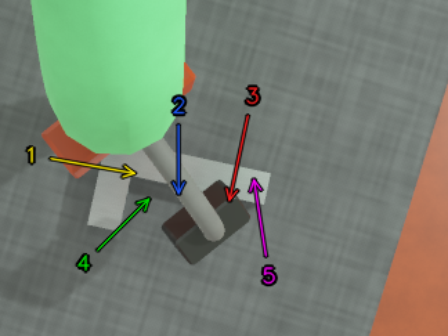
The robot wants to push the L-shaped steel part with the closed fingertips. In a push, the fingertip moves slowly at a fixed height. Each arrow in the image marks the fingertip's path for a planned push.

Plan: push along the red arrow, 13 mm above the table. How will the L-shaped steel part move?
It slides, and turns clockwise by about 25° (seen from above).
